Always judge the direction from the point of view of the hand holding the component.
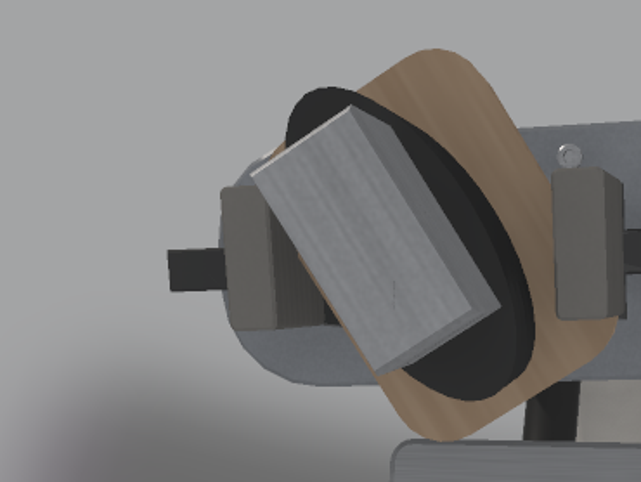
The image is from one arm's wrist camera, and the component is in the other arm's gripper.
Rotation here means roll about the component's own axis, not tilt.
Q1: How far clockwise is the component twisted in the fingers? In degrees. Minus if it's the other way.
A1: 29.7
